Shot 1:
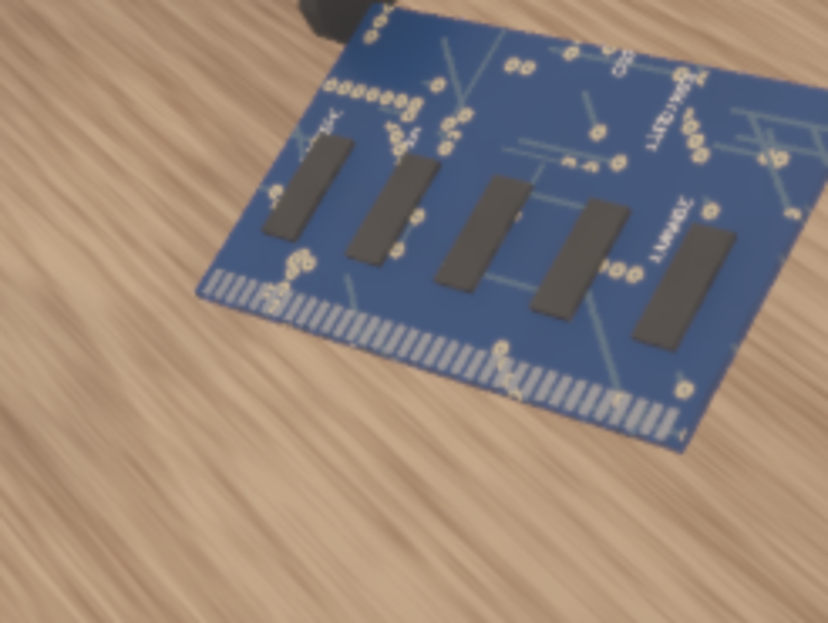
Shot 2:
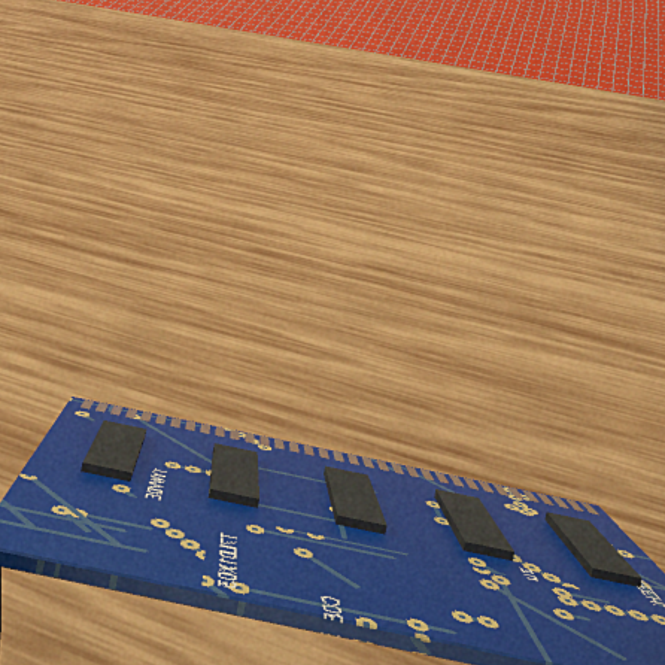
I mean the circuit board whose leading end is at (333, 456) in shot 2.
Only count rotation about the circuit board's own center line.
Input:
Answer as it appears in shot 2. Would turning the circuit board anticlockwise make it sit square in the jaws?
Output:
Yes
